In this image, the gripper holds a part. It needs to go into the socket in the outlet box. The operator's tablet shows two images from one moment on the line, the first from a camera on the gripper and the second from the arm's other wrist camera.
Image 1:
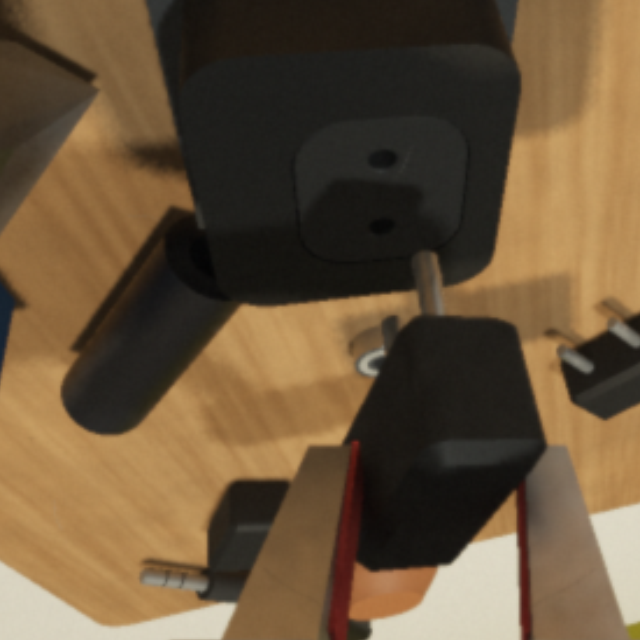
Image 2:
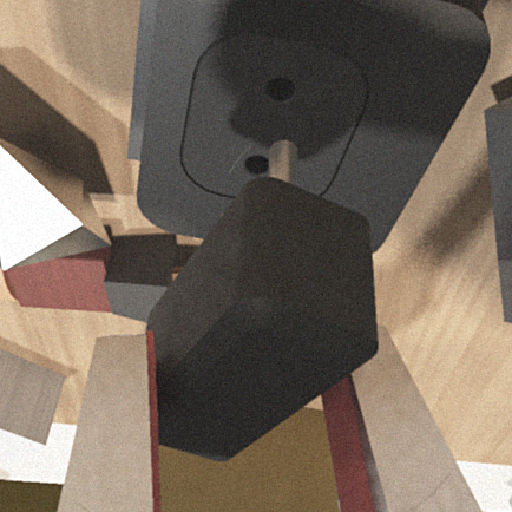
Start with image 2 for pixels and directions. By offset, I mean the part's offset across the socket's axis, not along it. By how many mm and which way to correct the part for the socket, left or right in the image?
1.5 mm right
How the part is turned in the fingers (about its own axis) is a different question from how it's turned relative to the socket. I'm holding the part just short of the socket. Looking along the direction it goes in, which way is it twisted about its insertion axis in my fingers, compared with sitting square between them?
Clockwise
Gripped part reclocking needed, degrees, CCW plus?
+21°
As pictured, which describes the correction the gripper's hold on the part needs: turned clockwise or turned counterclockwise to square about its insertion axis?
It needs to be turned counterclockwise.
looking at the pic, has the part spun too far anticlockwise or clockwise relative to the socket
clockwise
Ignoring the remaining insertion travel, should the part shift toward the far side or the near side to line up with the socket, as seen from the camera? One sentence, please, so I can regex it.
It should shift toward the far side.
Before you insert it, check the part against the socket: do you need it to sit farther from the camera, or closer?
Farther
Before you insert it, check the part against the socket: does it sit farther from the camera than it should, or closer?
Closer
